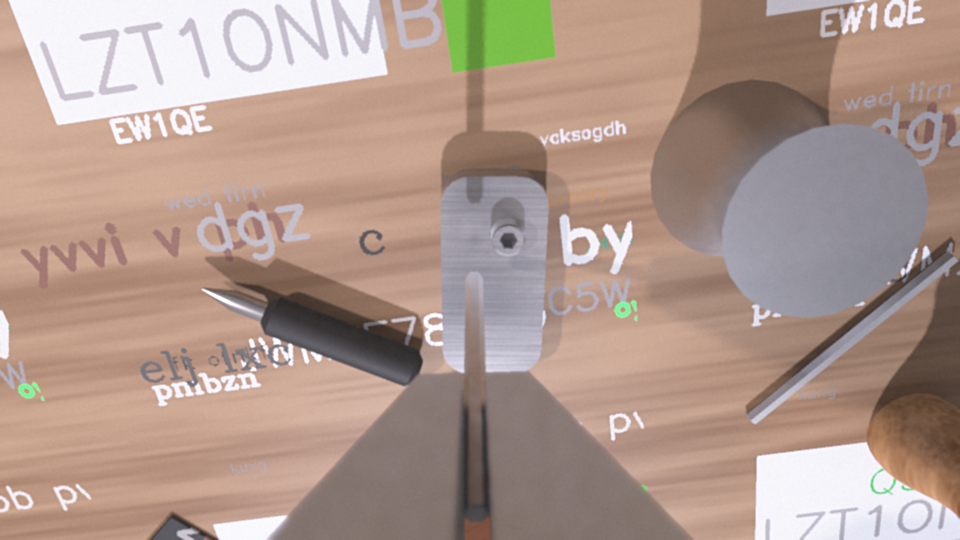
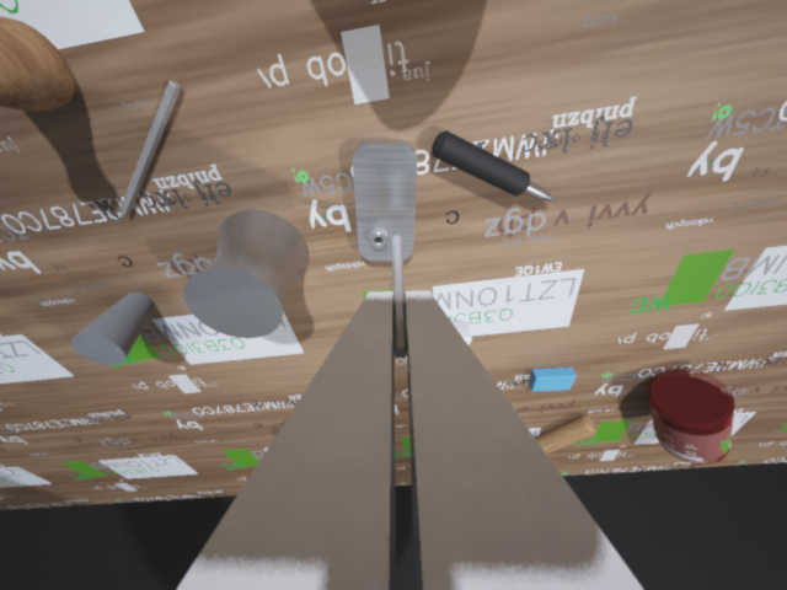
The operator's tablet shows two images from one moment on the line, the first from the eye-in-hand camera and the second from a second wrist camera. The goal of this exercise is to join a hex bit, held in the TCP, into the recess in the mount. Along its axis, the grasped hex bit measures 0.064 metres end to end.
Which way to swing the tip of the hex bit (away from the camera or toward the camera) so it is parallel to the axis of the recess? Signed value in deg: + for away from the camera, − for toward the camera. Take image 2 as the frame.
-6
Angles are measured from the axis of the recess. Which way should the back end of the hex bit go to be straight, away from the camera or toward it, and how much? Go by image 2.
Away from the camera, 6 degrees.
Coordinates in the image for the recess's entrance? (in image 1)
(508, 240)
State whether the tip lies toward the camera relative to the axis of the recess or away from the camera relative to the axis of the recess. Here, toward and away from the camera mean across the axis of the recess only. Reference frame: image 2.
Toward
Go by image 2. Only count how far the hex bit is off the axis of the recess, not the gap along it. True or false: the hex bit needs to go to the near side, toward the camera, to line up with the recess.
False
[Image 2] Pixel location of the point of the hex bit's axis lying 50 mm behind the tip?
(399, 317)
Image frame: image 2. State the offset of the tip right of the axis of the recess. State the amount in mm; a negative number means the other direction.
8
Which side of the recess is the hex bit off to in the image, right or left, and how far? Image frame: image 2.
Right, 8 mm
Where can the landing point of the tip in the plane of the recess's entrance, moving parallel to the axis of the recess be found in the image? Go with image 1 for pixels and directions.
(474, 264)
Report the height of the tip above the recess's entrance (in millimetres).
8 mm
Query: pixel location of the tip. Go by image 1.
(474, 278)
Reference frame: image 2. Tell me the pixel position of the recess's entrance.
(378, 240)
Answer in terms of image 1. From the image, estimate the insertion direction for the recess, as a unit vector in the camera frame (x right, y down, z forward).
[-0.02, -0.38, 0.92]
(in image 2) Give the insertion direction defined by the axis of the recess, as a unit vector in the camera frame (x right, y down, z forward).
[0.00, -0.65, 0.76]
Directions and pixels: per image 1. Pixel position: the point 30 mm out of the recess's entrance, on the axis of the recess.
(517, 296)
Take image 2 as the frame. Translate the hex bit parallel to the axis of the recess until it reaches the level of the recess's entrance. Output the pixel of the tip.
(396, 228)
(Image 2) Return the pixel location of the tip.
(397, 238)
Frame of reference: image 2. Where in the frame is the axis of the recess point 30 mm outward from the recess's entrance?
(375, 284)
